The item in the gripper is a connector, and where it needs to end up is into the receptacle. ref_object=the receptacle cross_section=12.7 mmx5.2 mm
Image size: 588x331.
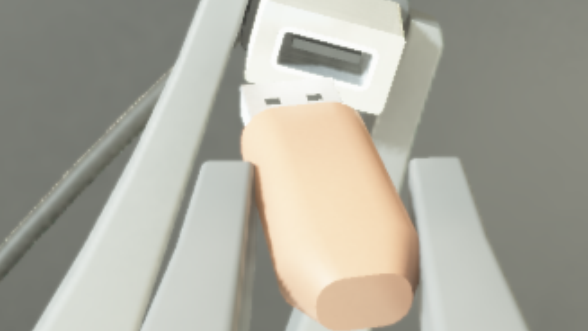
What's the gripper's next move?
Tilt the connector's rear end 11° left, pivoting on its tip. Twist it 17° clockwise, as seen from its rear end. Move the connector 4.9 mm right and 0.9 mm closer to the camera. Then guide it straight in.

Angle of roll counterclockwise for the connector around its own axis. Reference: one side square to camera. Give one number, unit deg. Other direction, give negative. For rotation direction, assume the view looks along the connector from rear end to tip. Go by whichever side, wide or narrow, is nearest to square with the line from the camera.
-17

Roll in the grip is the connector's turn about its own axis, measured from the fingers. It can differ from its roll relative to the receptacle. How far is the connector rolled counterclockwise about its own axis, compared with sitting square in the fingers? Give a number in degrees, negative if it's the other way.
0

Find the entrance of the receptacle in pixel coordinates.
[324, 59]

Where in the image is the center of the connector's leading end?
[286, 96]

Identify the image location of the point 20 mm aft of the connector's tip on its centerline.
[314, 170]

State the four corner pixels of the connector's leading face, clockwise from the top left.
[239, 84], [332, 76], [332, 107], [241, 116]

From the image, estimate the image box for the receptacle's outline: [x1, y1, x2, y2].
[274, 30, 374, 87]

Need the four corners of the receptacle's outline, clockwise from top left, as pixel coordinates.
[284, 30], [374, 54], [363, 87], [274, 64]

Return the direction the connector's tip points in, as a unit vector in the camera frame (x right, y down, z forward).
[-0.21, -0.46, 0.86]

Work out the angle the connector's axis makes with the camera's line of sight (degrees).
27

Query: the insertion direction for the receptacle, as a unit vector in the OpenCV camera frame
[-0.02, -0.45, 0.89]

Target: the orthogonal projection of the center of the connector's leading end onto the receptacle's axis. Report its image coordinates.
[324, 90]

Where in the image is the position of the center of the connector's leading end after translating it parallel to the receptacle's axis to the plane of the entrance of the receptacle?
[288, 64]

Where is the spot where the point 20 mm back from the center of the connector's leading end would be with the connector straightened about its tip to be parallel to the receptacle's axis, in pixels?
[282, 169]

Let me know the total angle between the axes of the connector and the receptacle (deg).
11
